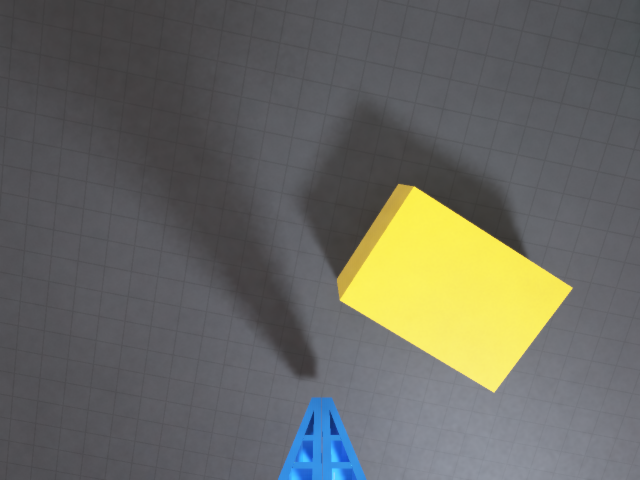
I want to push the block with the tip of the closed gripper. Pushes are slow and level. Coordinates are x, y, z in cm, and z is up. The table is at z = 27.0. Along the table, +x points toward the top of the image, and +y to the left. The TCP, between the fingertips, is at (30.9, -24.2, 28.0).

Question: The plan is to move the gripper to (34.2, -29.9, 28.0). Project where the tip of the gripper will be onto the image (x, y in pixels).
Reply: (475, 326)

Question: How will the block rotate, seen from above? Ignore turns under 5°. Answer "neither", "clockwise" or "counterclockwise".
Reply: counterclockwise
